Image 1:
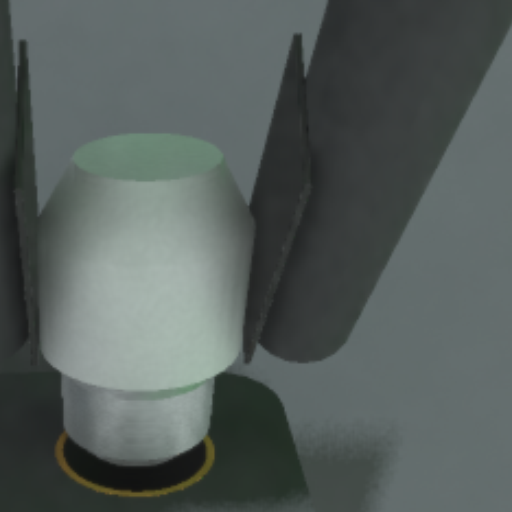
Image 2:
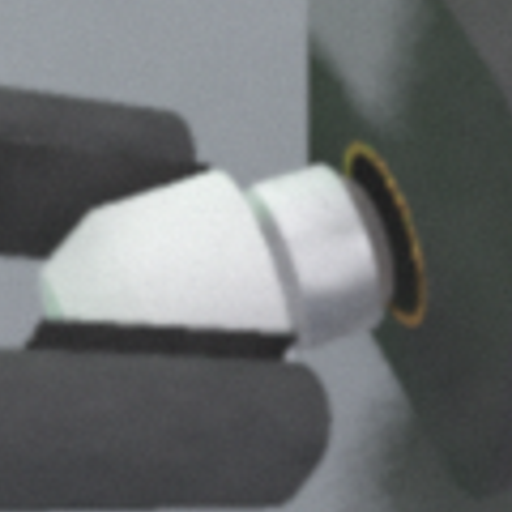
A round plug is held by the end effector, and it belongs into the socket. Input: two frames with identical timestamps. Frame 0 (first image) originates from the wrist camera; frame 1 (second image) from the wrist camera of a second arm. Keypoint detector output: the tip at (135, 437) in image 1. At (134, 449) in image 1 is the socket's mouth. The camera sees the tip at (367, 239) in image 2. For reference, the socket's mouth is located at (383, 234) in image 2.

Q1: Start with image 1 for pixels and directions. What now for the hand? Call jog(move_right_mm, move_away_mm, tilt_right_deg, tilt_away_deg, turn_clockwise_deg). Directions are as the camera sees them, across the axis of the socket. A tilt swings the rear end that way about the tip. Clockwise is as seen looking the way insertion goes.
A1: jog(0.0, 0.1, 0, 0, 0)
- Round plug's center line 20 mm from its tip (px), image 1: (141, 292)
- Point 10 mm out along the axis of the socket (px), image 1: (137, 382)
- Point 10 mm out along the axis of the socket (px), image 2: (300, 262)
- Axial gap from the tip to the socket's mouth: 1.9 mm
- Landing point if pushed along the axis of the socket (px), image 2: (383, 233)
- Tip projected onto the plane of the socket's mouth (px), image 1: (134, 450)
